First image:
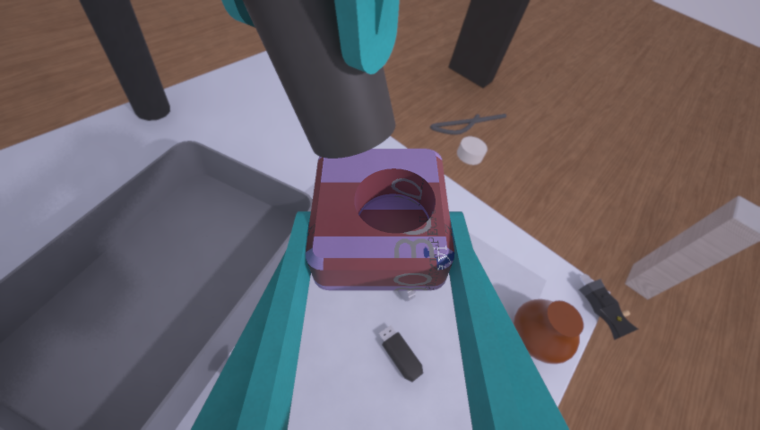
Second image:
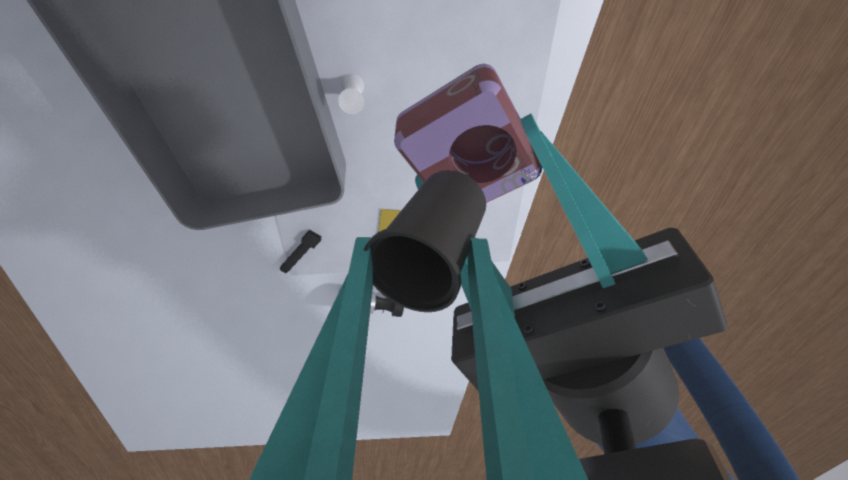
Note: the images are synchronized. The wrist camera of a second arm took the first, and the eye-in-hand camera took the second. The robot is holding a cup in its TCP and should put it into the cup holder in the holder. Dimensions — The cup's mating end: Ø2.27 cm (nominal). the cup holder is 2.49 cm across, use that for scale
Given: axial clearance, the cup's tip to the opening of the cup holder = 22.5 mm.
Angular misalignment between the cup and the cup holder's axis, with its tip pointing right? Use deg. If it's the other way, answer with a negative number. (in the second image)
20
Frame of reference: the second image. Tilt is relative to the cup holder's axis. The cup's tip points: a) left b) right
b
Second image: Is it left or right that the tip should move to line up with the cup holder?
right
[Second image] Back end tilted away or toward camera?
toward
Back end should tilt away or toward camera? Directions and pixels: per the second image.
away
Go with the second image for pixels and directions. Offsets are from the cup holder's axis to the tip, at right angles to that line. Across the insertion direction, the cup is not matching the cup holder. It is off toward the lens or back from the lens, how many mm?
Back from the lens, 0.8 mm.
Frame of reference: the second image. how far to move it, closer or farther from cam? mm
closer, 0.8 mm
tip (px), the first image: [353, 134]
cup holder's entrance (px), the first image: [394, 198]
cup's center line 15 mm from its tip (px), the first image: [334, 77]
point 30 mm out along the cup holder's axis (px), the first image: [399, 122]
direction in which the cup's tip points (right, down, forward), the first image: [0.25, 0.75, 0.61]
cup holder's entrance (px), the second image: [482, 155]
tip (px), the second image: [453, 200]
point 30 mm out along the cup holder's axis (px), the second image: [492, 208]
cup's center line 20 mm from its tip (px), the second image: [432, 235]
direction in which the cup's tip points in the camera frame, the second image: [0.36, -0.59, 0.72]
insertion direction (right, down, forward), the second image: [0.00, -0.70, 0.71]
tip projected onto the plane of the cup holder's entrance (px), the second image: [450, 162]
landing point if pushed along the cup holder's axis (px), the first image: [357, 188]
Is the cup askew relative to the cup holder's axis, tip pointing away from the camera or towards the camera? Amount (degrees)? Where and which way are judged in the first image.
16 degrees towards
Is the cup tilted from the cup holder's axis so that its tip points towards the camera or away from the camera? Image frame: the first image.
towards
